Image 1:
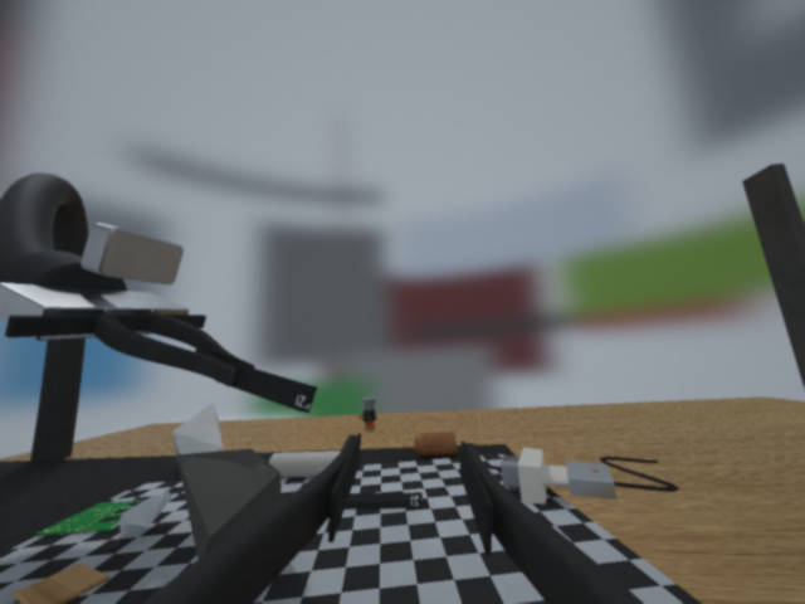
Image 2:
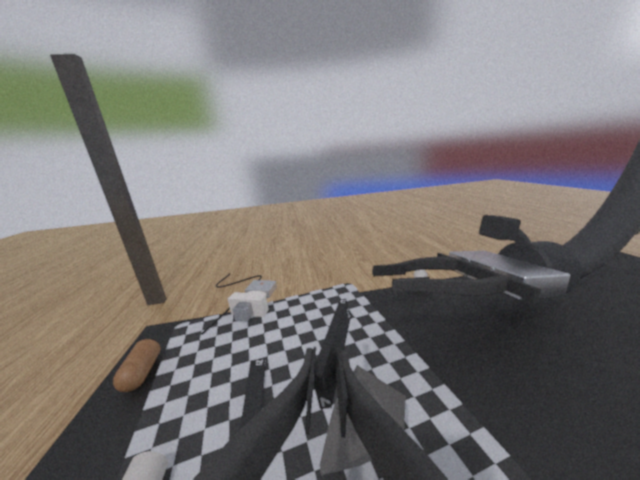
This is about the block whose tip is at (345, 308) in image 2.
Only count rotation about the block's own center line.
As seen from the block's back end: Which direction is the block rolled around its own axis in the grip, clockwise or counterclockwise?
counterclockwise

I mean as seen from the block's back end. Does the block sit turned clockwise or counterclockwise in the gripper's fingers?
counterclockwise
